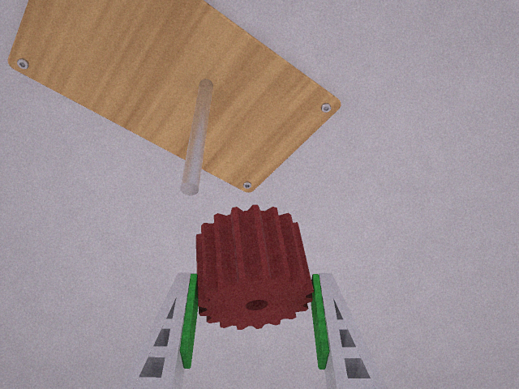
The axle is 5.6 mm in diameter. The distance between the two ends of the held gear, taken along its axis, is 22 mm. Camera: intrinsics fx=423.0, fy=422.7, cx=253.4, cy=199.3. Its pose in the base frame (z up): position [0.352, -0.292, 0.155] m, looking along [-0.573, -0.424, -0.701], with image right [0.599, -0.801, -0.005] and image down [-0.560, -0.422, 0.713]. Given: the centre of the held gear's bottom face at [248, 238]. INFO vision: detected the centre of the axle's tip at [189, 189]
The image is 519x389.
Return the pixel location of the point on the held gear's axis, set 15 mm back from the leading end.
[253, 282]
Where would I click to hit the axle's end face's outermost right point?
[198, 189]
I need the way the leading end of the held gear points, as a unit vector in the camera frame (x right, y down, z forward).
[-0.11, -0.76, 0.64]
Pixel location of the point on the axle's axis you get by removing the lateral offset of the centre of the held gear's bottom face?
[184, 217]
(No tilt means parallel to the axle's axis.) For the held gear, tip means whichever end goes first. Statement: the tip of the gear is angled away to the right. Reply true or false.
false
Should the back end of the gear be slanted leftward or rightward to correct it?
It should be slanted leftward.
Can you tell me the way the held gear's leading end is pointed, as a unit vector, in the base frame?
[-0.01, 0.14, -0.99]
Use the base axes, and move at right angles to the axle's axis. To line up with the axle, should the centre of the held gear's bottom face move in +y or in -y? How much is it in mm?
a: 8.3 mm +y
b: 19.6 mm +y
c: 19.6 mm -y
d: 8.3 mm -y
b
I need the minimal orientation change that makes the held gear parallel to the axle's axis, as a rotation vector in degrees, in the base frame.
[-8, -1, 0]
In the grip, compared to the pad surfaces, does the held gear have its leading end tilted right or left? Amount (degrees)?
left, 6.9 deg
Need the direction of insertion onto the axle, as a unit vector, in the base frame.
[0.00, 0.00, -1.00]
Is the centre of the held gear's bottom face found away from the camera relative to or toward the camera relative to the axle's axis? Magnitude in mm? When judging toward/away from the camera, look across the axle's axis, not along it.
away, 6.8 mm
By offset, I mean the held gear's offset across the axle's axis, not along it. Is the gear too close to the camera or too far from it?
Too far
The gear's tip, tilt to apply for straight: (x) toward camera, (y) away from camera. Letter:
y
